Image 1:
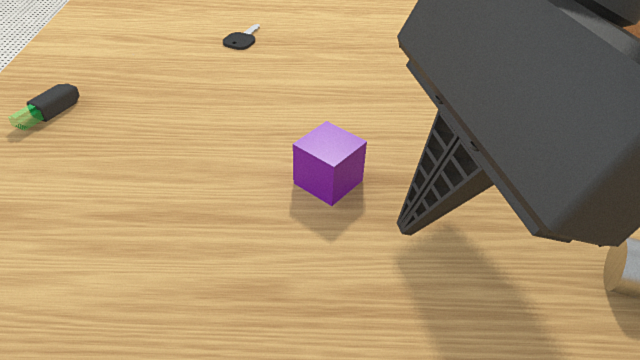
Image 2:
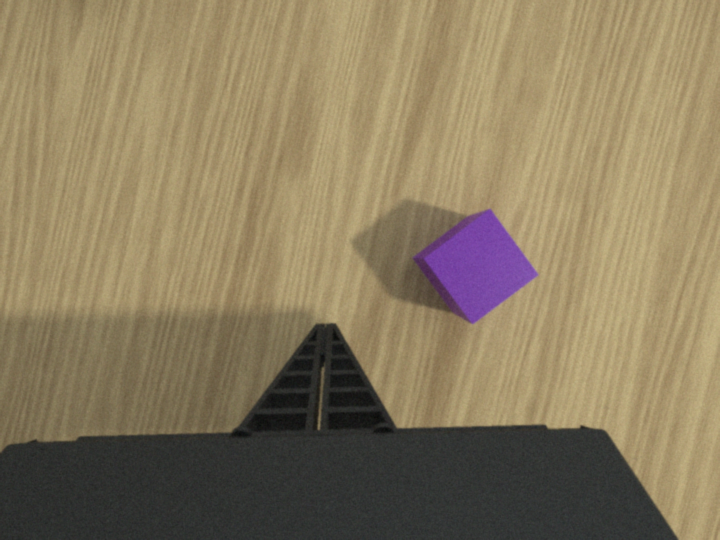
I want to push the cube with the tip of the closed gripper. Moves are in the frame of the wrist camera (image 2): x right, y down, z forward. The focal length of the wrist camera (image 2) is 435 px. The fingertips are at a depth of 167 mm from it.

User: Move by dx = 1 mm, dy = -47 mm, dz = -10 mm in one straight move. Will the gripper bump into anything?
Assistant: No.

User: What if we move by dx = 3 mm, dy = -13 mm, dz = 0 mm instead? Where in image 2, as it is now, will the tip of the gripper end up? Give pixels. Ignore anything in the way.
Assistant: [332, 296]

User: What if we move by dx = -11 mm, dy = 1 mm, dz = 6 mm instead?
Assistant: [300, 331]
